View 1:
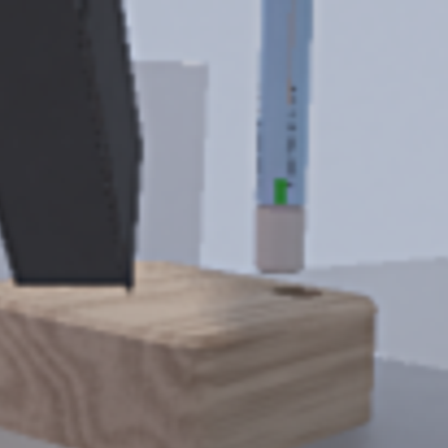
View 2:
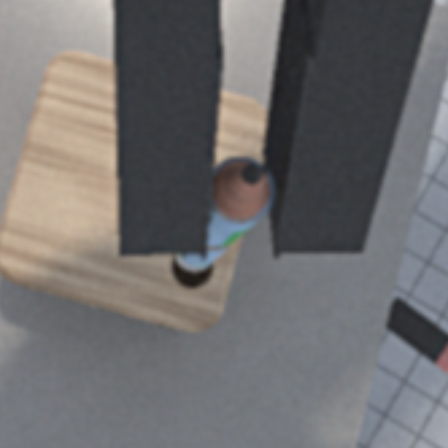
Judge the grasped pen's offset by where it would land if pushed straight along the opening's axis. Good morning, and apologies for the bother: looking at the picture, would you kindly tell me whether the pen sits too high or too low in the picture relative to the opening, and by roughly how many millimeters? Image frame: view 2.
Too high, by 3.8 mm
